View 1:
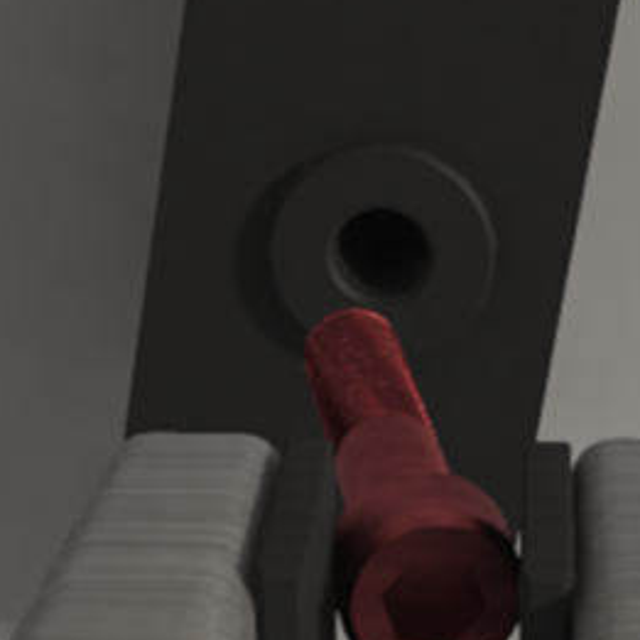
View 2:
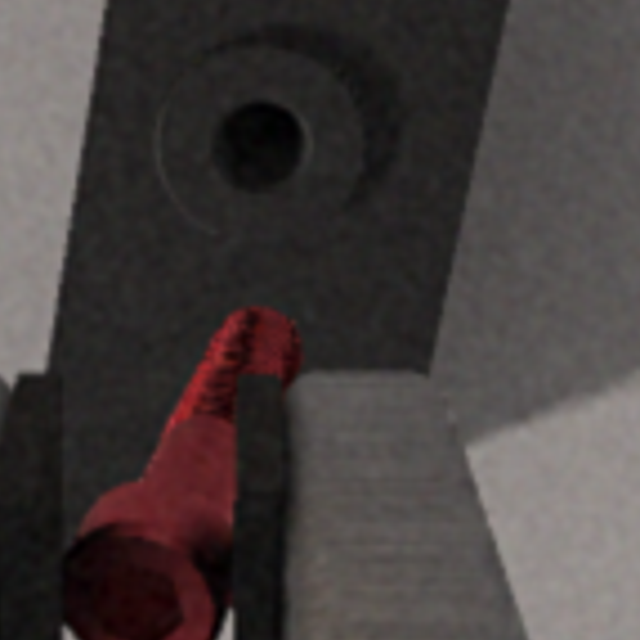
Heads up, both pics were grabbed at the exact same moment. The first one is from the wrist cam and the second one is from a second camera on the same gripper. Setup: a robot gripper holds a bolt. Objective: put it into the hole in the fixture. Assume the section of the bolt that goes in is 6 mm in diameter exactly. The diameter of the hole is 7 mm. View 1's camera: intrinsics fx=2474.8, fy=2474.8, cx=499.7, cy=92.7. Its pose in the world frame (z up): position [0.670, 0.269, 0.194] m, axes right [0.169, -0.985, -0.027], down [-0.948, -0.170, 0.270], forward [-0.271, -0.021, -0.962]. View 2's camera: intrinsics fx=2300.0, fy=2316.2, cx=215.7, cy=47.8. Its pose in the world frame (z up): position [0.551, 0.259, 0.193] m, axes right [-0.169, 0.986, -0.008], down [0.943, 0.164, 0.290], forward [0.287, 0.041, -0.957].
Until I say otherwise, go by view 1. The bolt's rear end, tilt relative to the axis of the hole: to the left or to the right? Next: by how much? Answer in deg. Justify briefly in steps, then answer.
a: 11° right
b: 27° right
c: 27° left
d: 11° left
Leading end at x=351, y=351
30 mm back along its center line: x=423, y=569
If it were straight, that would be at x=300, y=575
The difference has a component of 119.3 px to the right
At about 20.09 px/mm, that's 119.3 / 20.09 = 5.9 mm
Its rear end leans asin(5.9 / 30) = 11° that way, so its leading end points to the left
Final answer: a
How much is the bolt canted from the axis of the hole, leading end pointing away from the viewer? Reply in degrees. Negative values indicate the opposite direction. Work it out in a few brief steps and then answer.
Leading end at x=351, y=351
30 mm back along its center line: x=423, y=569
If it were straight, that would be at x=300, y=575
The difference has a component of 26.0 px toward the viewer
At about 18.26 px/mm, that's 26.0 / 18.26 = 1.4 mm
Its rear end leans asin(1.4 / 30) = 3° that way, so its leading end points away from the viewer
Final answer: 3
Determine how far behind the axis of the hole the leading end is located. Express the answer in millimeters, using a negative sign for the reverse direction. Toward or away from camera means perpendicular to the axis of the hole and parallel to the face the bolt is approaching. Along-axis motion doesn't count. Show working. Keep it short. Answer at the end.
View 1: leading end at x=351, y=351, hole at x=380, y=256
View 2: leading end at x=260, y=345, hole at x=261, y=146
Let g be the gap along the axis, d the offset away from view 1's camera, and s the offset to the right in view 1
s ≈ -0.5 mm
In view 1 it looks 6.1 mm out along the axis: 0.34 g + 0.94 d = 6.1
In view 2 it looks 13.1 mm out along the axis: 0.33 g - 0.91 d - 0.24 s = 13.1
Solving: g = 28.7 mm, d = -3.9 mm
Final answer: -3.9
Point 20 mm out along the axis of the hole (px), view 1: x=358, y=358
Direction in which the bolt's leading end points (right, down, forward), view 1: [-0.18, -0.26, 0.95]
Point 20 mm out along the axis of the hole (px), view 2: x=264, y=241
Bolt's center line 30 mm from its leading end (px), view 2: x=153, y=572
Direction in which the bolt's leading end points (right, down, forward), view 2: [0.21, -0.29, 0.93]
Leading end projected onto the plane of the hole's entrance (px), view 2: x=257, y=193
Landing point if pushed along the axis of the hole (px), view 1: x=384, y=205
